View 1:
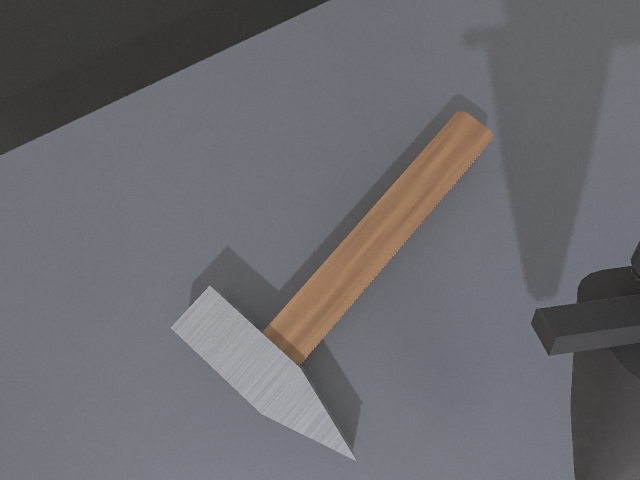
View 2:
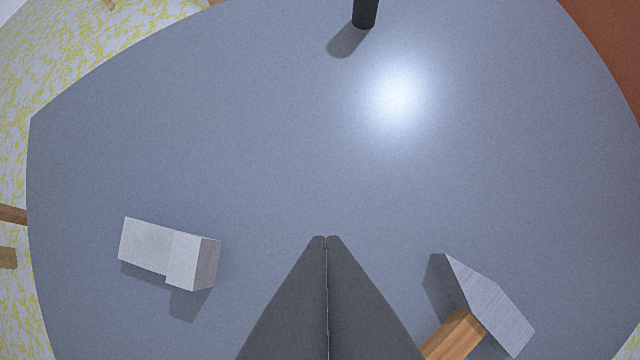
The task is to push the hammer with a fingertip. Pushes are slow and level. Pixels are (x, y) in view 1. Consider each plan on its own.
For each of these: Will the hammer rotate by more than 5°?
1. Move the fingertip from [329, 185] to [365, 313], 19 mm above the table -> Yes
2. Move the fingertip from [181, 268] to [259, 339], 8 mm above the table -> No
